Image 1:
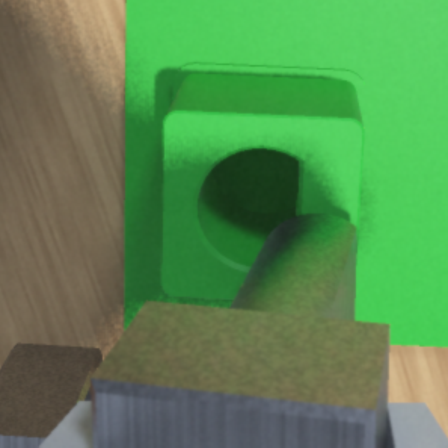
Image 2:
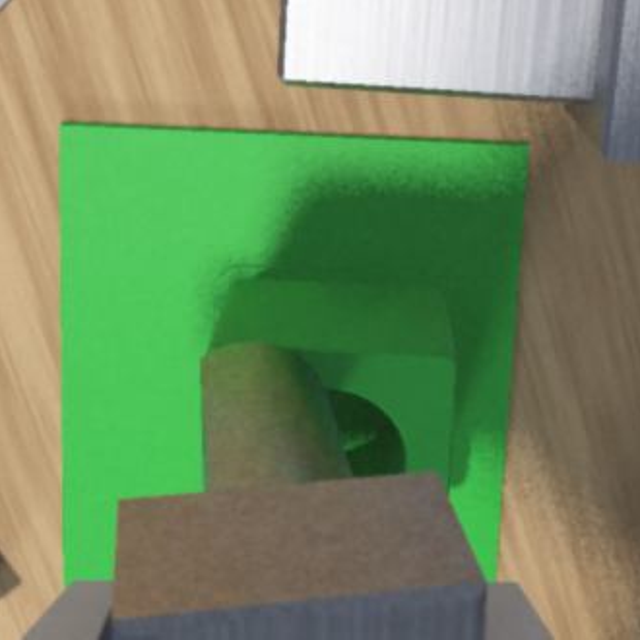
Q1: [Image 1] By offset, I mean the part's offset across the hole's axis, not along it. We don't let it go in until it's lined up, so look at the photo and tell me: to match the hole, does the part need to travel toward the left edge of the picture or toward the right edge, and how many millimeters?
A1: Toward the left edge, 11 mm
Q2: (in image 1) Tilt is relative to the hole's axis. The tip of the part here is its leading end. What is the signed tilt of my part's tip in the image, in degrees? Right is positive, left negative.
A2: 10.1°
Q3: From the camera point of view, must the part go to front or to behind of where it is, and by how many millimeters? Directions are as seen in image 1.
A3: To front, 9 mm
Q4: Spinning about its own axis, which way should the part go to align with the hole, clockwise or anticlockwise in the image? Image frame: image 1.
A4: It should go clockwise.
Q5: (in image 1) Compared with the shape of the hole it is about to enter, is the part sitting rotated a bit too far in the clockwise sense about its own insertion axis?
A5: No
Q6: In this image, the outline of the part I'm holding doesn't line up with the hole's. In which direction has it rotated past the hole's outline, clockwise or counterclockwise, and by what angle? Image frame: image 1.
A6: Counterclockwise, 2.3°.
